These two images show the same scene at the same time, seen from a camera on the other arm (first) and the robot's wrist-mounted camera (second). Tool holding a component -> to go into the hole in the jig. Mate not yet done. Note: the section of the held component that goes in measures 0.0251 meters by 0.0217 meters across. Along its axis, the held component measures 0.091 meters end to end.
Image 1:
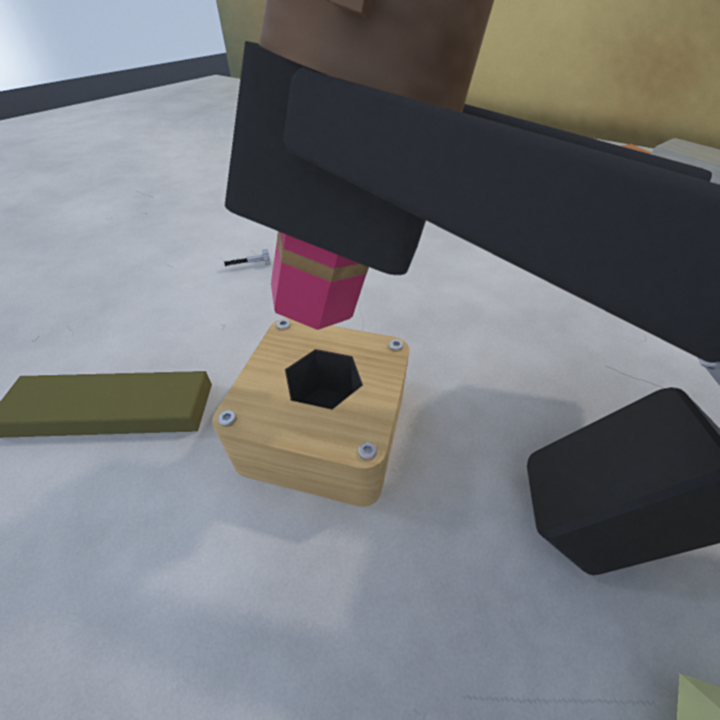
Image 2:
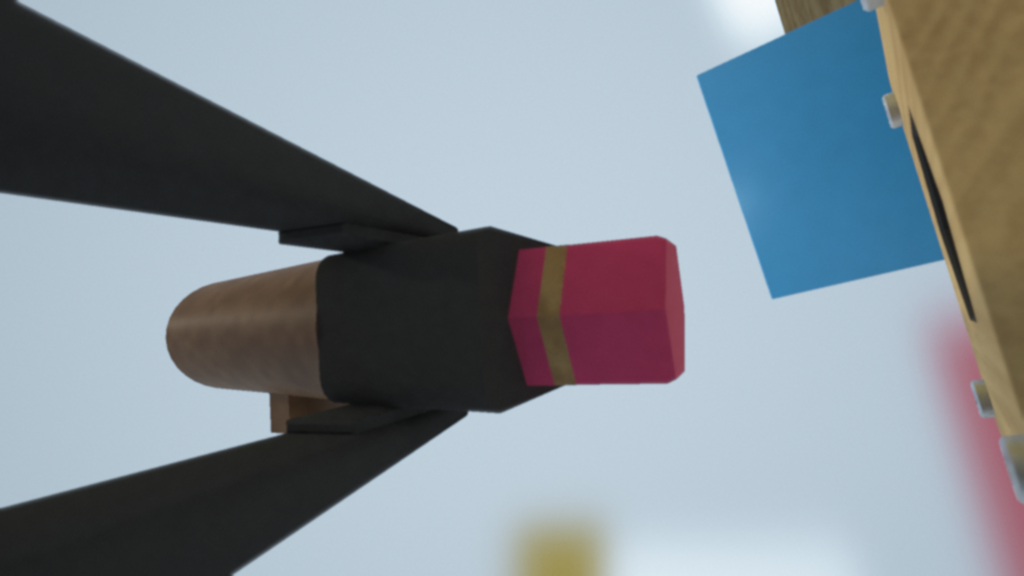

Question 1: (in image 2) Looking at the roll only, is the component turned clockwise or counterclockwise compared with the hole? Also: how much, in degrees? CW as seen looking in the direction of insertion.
clockwise, 2°
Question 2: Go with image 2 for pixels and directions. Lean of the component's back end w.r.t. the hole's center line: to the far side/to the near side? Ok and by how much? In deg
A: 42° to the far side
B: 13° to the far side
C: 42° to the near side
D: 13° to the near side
D
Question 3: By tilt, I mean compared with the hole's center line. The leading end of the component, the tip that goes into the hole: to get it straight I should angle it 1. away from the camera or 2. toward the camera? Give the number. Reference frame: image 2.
2
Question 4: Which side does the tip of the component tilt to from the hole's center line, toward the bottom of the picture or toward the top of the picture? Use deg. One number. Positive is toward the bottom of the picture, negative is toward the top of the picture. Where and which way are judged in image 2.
11
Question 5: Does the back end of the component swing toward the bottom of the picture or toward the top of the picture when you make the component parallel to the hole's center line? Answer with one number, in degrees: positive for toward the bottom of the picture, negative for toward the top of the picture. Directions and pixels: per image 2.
11
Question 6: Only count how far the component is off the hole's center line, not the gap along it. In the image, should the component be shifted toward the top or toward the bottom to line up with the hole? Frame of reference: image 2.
Toward the top
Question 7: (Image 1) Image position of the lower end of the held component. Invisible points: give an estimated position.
(310, 303)
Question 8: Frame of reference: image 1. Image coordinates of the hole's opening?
(323, 377)
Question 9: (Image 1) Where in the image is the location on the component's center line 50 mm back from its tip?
(358, 95)
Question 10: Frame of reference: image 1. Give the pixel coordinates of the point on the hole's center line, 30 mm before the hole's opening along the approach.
(316, 311)
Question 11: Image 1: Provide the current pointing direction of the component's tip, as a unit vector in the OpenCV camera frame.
[-0.27, 0.73, 0.63]
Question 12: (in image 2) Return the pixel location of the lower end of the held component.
(676, 308)
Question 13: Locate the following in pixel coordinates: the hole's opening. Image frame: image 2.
(941, 218)
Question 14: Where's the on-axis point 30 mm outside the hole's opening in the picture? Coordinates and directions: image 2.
(703, 281)
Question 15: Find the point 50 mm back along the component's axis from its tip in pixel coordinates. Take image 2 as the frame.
(401, 324)
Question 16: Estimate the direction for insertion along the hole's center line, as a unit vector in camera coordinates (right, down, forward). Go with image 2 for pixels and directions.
[0.80, -0.24, -0.55]
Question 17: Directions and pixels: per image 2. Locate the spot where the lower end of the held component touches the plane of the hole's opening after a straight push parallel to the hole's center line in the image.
(948, 242)
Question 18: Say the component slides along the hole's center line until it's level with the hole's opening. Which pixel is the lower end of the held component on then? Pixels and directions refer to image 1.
(319, 383)
